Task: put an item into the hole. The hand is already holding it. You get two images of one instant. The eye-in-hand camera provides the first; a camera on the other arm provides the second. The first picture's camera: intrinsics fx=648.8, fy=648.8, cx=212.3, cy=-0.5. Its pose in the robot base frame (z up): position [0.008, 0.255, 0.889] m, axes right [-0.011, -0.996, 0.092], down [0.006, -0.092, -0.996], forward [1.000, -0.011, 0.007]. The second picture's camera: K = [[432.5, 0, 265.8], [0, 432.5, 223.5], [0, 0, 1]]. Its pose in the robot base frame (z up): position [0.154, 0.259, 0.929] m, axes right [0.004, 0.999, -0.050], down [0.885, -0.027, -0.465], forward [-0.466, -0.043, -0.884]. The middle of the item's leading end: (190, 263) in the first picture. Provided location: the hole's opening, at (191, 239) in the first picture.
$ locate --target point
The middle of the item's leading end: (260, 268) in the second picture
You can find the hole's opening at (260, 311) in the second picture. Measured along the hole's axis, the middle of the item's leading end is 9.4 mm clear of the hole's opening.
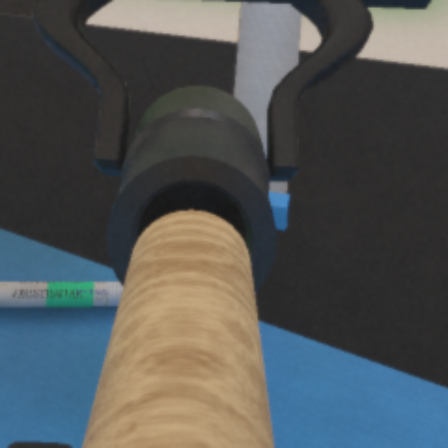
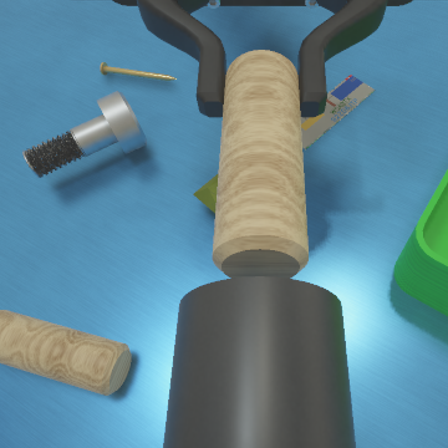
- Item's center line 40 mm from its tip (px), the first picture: (180, 435)
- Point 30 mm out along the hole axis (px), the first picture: (185, 333)
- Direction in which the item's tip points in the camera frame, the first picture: [0.00, -0.07, 1.00]
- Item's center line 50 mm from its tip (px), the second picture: (261, 102)
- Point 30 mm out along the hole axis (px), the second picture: (261, 189)
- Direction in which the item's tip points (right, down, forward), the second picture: [0.00, 0.84, -0.54]
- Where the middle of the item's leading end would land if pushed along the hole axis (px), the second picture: (260, 311)
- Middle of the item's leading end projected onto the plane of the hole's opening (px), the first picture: (192, 239)
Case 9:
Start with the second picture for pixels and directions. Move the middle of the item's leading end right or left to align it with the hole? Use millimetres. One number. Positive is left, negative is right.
-0.1
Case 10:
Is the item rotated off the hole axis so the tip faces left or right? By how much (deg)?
0°
